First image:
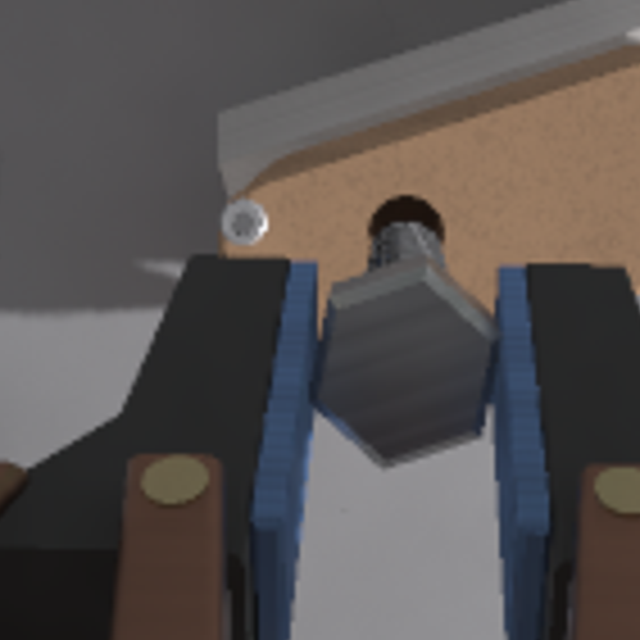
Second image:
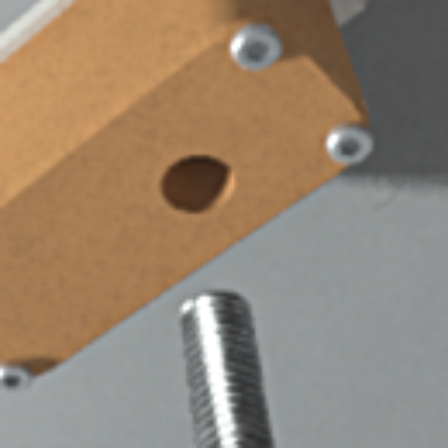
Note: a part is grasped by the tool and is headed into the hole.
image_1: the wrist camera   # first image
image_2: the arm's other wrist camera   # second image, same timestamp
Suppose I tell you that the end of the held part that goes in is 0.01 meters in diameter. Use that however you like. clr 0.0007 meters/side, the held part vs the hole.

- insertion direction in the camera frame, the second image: [-0.14, -0.73, 0.67]
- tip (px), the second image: (215, 313)
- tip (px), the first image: (406, 258)
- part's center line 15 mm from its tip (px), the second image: (227, 395)
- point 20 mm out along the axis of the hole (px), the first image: (405, 254)
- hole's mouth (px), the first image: (406, 234)
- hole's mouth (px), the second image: (197, 184)
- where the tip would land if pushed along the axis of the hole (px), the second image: (197, 187)
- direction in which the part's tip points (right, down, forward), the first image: [-0.01, 0.03, 1.00]

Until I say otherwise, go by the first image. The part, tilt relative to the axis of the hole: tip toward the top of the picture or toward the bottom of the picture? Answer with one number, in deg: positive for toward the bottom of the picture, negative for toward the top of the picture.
0
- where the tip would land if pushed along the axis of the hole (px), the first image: (407, 229)
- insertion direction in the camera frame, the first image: [-0.01, 0.03, 1.00]
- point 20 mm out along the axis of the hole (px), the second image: (210, 273)
